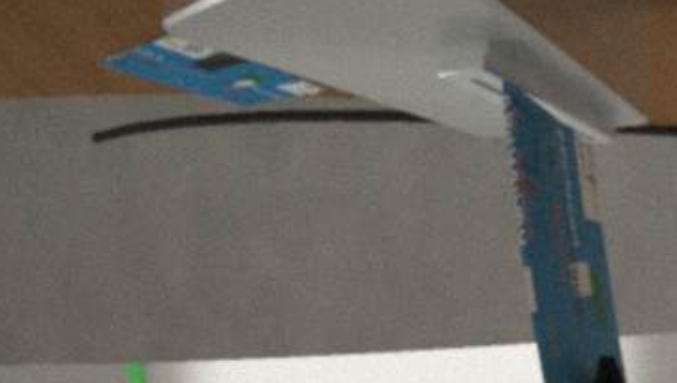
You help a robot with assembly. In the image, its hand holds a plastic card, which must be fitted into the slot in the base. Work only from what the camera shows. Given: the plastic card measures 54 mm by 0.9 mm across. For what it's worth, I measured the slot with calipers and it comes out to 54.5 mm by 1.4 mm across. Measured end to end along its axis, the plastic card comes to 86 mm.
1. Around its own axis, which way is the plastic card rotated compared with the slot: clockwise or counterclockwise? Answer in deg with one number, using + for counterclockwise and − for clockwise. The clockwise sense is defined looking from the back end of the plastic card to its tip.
-8

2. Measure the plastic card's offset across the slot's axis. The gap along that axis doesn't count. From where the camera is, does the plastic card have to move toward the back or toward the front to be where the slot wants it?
back

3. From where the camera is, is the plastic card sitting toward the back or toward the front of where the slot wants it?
front

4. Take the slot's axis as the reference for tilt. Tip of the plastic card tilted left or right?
Left
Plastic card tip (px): [556, 119]
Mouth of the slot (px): [544, 115]
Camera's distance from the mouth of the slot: 12.2 cm
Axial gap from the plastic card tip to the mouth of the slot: 2.9 mm
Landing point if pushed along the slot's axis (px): [557, 103]
